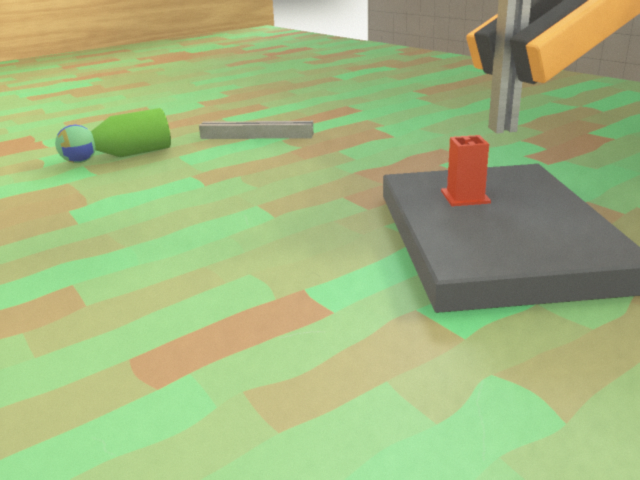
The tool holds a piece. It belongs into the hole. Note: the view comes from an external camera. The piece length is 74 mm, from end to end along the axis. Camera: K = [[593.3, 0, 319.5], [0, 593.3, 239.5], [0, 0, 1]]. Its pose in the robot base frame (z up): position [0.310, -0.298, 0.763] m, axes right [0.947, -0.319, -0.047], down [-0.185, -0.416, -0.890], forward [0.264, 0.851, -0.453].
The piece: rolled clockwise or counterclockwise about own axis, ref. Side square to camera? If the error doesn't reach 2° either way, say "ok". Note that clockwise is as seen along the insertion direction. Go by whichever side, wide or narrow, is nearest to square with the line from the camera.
counterclockwise

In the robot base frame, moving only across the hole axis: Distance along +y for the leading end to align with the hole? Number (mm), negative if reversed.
-5.6

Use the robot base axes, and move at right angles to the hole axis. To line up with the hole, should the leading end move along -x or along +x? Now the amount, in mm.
19.3 mm -x

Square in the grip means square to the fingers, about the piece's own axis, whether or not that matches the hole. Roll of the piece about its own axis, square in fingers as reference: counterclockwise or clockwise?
clockwise

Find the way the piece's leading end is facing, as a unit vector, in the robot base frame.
[0.00, 0.00, -1.00]

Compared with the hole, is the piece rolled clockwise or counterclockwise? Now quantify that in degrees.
3° counterclockwise

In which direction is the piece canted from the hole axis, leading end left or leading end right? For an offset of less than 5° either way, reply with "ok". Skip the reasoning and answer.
ok

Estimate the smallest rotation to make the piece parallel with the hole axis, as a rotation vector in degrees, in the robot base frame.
[0, 0, 0]

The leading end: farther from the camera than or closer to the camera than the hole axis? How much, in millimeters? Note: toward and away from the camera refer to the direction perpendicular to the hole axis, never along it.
15.4 mm farther

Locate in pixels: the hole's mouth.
(469, 140)

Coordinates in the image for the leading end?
(502, 129)

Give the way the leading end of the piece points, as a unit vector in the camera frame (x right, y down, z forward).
[0.05, 0.89, 0.45]

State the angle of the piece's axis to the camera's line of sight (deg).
73

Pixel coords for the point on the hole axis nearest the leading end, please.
(469, 139)

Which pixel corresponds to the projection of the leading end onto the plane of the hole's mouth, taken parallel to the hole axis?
(502, 130)

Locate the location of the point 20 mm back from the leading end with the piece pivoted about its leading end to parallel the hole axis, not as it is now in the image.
(506, 81)

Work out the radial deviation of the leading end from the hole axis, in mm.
20.1
